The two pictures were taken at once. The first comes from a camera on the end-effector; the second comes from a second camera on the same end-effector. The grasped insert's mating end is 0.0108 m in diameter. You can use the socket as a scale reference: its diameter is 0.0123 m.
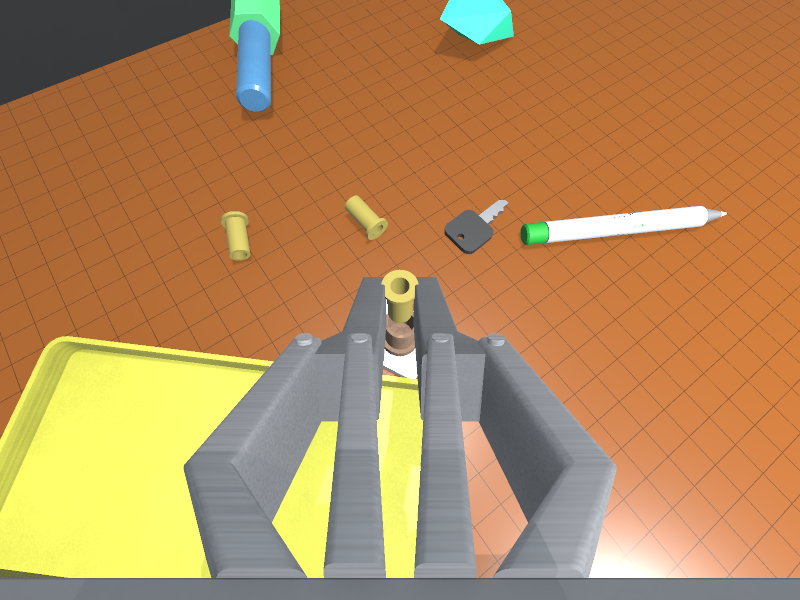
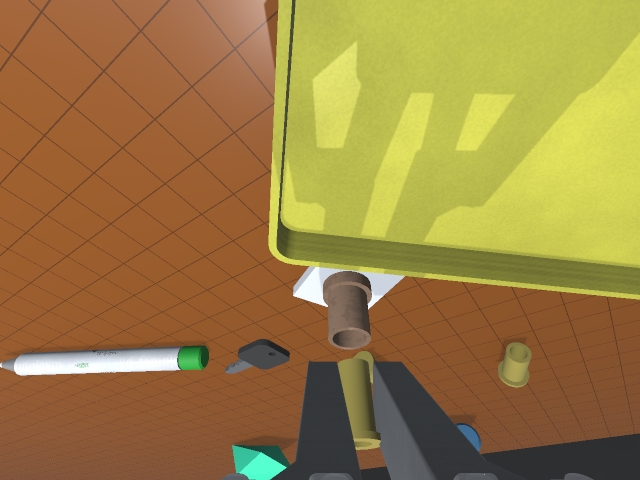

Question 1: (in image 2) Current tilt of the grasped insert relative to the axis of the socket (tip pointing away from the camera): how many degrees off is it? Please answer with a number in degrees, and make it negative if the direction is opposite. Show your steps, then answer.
Tip at (352, 364)
20 mm back along its center line: (358, 429)
If it were straight, that would be at (356, 427)
The difference has a component of 1.4 px farther from the camera
At about 1.09 px/mm, that's 1.4 / 1.09 = 1.3 mm
Its rear end leans asin(1.3 / 20) = 4° that way, so its tip points closer to the camera
So: -4

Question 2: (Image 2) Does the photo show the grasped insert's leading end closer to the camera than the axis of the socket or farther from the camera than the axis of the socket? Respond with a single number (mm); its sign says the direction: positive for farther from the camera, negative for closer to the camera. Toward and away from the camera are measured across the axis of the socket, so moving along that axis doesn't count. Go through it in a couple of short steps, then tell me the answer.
Image 2: tip at (352, 364), socket at (349, 339)
Image 1: tip at (400, 311), socket at (401, 322)
Let g be the gap along the axis, d the offset away from image 2's camera, and s the offset to the right in image 2
s ≈ 0.7 mm
In image 2 it looks 8.6 mm out along the axis: 0.87 g + 0.49 d = 8.6
In image 1 it looks 4.5 mm out along the axis: 0.34 g + 0.92 d - 0.19 s = 4.5
Solving: g = 8.9 mm, d = 1.7 mm
So: 1.7

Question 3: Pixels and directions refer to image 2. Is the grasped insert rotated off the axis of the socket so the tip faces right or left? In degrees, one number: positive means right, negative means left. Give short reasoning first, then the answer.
Tip at (352, 364)
20 mm back along its center line: (358, 429)
If it were straight, that would be at (356, 427)
The difference has a component of 1.6 px right
At about 3.3 px/mm, that's 1.6 / 3.3 = 0.5 mm
Its rear end leans asin(0.5 / 20) = 1° that way, so its tip points left
So: -1
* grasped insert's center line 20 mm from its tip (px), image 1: (400, 290)
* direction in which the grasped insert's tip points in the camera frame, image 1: [0.00, 0.44, 0.90]
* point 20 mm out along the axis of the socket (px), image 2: (352, 395)
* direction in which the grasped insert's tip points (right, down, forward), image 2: [0.00, -0.74, 0.67]
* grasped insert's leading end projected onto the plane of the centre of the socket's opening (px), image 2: (351, 341)
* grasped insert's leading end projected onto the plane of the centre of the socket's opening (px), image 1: (399, 318)

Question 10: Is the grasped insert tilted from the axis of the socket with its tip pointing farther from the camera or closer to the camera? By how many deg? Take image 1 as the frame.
closer, 3°

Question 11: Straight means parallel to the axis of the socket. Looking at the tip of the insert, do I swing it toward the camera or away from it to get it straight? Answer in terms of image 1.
Away
